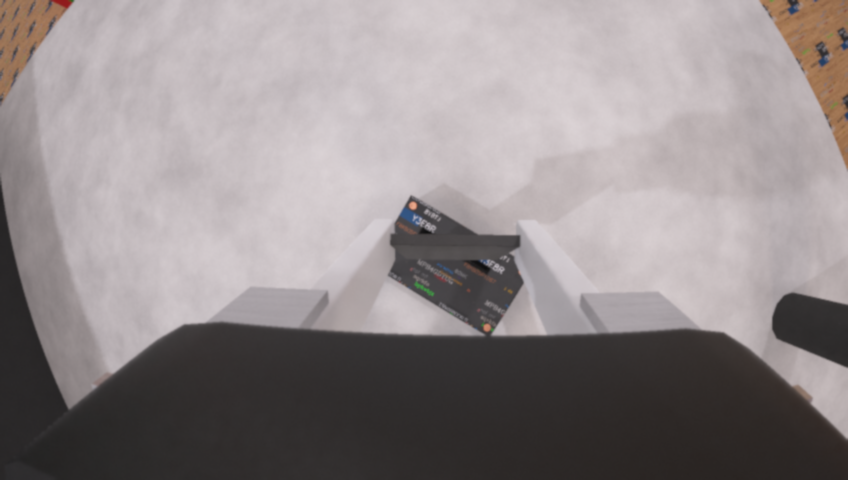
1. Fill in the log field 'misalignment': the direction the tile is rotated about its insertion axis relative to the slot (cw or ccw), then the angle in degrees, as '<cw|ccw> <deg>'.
ccw 31

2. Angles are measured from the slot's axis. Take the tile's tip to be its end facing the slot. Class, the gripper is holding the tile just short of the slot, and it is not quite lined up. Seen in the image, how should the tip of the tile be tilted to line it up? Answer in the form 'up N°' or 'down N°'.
up 8°

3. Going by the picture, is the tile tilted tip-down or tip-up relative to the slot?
tip-down

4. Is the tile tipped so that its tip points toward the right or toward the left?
Its tip points toward the left.

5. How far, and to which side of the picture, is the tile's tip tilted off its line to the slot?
5° to the left

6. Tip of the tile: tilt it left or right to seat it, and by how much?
Right by 5°

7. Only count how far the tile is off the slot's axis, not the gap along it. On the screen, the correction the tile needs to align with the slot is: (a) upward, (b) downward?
(a) upward

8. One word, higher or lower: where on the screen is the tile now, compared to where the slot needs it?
lower

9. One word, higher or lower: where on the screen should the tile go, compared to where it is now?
higher
